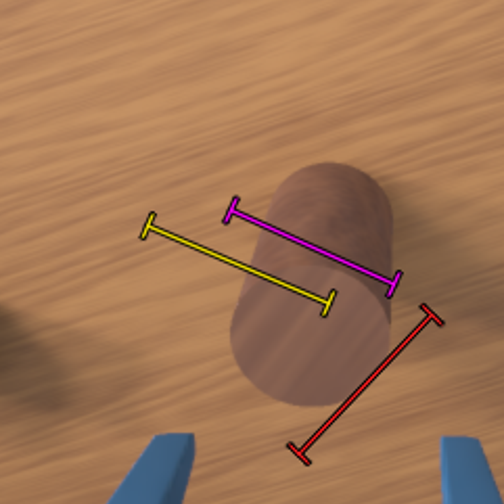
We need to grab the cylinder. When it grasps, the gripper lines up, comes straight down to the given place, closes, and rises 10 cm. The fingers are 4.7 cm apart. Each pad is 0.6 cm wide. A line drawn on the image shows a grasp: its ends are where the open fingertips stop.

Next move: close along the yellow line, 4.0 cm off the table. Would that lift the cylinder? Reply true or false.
false
